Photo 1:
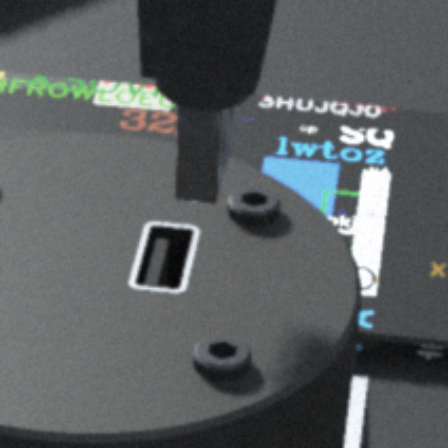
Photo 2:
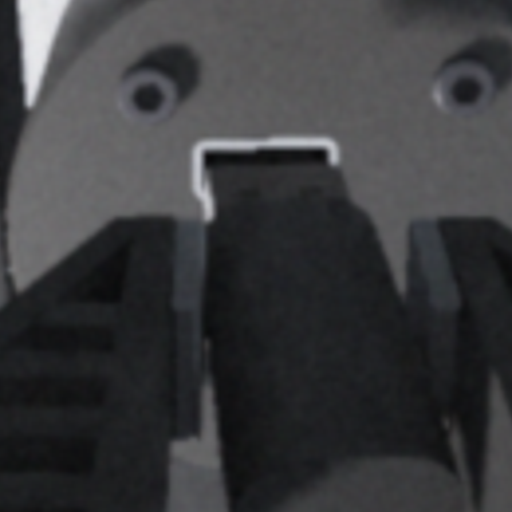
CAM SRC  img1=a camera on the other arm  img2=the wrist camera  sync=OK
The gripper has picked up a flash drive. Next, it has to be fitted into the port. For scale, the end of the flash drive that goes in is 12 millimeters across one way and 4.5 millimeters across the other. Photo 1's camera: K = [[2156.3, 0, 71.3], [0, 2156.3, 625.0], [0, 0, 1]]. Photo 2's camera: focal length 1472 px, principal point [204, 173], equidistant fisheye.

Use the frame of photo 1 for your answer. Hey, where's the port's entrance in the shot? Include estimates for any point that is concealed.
[164, 256]
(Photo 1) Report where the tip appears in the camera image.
[204, 170]
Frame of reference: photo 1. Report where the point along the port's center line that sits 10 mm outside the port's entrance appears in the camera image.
[168, 177]
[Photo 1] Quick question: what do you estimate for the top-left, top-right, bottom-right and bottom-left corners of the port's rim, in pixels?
[150, 224], [194, 229], [179, 290], [133, 285]
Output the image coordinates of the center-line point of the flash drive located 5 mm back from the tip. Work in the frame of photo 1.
[206, 130]
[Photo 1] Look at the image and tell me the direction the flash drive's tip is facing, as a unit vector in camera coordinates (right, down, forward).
[0.00, 0.69, 0.73]
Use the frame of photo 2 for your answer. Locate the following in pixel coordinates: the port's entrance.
[265, 169]
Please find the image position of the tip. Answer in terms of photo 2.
[272, 186]
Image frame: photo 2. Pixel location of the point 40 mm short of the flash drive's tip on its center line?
[334, 453]
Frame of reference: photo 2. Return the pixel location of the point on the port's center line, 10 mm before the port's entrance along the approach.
[268, 217]
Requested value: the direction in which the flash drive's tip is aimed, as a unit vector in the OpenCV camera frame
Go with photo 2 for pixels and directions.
[-0.06, -0.43, 0.90]
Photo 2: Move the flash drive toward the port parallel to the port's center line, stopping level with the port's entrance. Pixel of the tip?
[269, 133]
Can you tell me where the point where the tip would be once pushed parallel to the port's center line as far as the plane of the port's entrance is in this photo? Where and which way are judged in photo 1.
[198, 262]
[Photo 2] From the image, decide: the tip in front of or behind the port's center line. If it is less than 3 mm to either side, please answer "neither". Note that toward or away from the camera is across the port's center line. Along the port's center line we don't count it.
in front
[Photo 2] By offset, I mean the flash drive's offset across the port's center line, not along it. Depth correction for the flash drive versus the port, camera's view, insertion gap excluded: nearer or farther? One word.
farther
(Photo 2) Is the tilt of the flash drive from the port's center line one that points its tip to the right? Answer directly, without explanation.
no
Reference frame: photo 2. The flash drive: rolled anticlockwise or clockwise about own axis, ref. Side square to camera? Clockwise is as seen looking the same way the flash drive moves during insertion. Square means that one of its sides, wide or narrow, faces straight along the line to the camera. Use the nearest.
clockwise
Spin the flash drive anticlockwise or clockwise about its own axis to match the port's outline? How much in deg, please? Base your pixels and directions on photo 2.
anticlockwise, 2°
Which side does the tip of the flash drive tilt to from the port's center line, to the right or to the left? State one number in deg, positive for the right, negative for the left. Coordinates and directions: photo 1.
0
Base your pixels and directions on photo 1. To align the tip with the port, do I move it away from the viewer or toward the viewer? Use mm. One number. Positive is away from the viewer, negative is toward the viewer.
1
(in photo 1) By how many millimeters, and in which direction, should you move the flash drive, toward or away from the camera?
1 mm away from the camera
